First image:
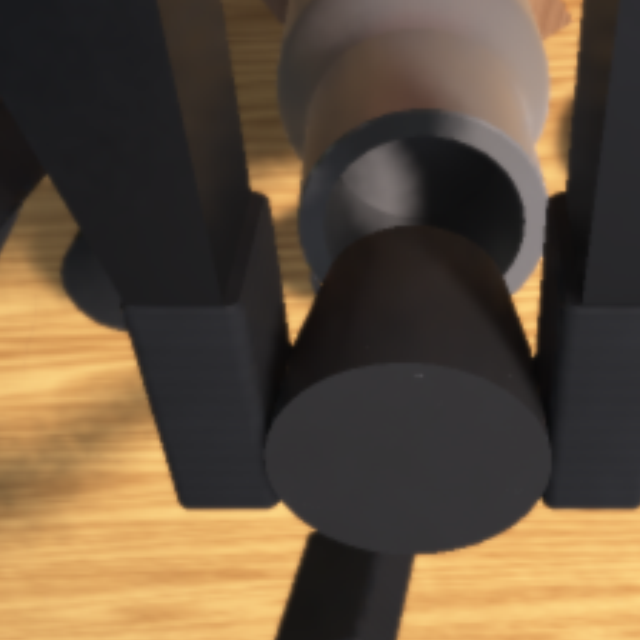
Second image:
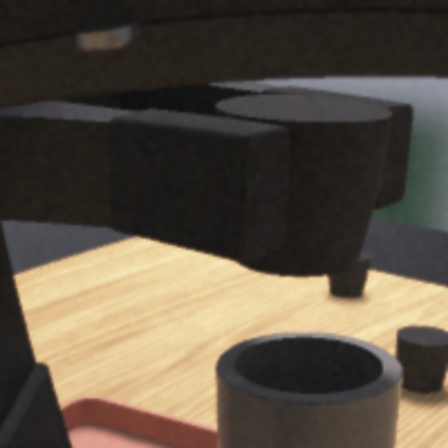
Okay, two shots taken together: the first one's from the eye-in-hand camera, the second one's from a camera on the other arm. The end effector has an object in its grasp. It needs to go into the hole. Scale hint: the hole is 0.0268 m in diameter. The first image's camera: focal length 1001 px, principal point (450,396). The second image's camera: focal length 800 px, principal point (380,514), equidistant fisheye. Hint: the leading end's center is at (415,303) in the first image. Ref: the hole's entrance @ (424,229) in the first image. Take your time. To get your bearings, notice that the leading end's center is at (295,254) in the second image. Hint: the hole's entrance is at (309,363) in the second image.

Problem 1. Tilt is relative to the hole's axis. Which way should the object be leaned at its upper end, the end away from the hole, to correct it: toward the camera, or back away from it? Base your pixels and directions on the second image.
Back away from it
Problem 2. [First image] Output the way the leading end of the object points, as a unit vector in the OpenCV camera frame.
[0.00, -0.70, 0.72]
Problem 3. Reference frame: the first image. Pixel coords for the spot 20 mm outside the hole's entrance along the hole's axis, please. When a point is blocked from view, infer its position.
(431,319)
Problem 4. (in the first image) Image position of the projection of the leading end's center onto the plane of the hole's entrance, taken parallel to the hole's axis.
(410,213)
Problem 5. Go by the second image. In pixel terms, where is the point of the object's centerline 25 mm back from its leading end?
(304,109)
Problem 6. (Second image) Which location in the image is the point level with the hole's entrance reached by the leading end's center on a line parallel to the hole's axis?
(292,363)
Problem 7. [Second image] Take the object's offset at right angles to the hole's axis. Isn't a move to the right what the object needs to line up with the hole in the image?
Yes
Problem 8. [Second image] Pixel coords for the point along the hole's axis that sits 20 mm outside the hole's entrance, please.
(313,254)
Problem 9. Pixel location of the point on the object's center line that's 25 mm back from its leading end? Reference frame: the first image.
(408,464)
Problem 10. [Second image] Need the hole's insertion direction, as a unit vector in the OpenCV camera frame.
[-0.07, 0.84, 0.54]
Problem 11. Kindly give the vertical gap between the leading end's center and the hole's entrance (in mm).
19.9 mm
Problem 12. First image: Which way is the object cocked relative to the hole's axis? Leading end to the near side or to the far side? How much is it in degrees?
near side, 3.2°
